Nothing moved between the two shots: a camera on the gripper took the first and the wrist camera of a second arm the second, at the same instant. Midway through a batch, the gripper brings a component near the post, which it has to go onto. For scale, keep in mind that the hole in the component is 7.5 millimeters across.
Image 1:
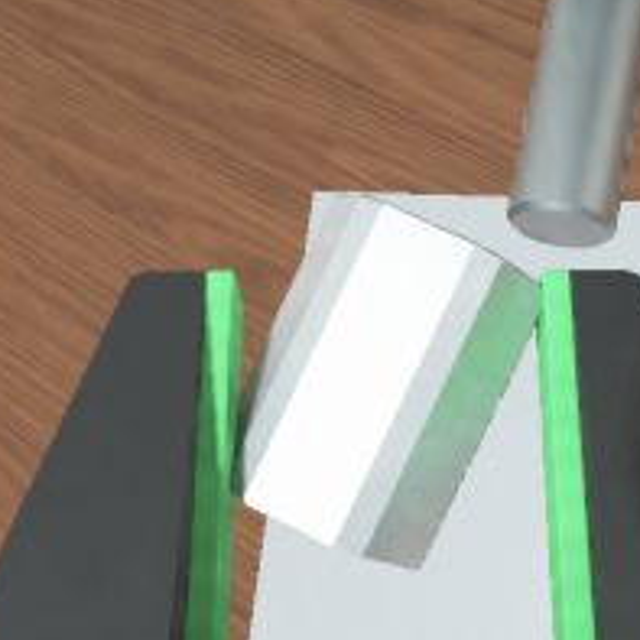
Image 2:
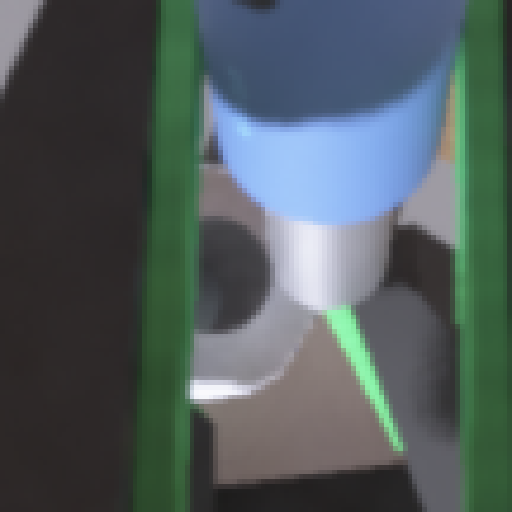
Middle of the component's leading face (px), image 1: x=443, y=242
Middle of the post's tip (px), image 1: x=559, y=229
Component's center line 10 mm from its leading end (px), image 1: x=377, y=381
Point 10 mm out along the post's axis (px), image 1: x=532, y=375
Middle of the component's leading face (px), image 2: x=214, y=275
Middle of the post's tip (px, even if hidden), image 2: x=329, y=256
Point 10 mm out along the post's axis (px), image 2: x=328, y=301
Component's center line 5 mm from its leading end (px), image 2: x=199, y=282
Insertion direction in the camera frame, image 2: [0.03, -0.36, -0.93]
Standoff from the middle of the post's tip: 2.4 mm
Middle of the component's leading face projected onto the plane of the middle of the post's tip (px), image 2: x=211, y=263
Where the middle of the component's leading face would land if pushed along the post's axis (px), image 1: x=450, y=208
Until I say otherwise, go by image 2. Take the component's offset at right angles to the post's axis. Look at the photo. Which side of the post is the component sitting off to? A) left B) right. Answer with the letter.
A
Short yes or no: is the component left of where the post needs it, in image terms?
Yes
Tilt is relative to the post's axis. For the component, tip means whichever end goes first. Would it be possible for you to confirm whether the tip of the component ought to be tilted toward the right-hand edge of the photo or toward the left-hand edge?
It ought to be tilted toward the left-hand edge.
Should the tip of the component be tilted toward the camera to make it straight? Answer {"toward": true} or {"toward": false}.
{"toward": false}
